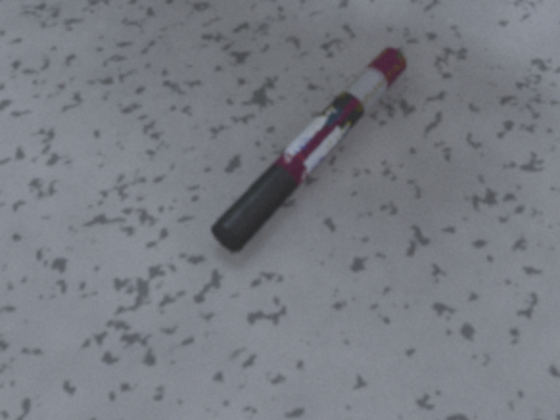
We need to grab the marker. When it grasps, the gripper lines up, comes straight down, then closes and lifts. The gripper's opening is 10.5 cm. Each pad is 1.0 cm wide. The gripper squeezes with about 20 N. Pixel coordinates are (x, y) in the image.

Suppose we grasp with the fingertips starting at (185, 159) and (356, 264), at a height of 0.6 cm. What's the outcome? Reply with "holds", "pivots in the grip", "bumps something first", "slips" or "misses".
holds
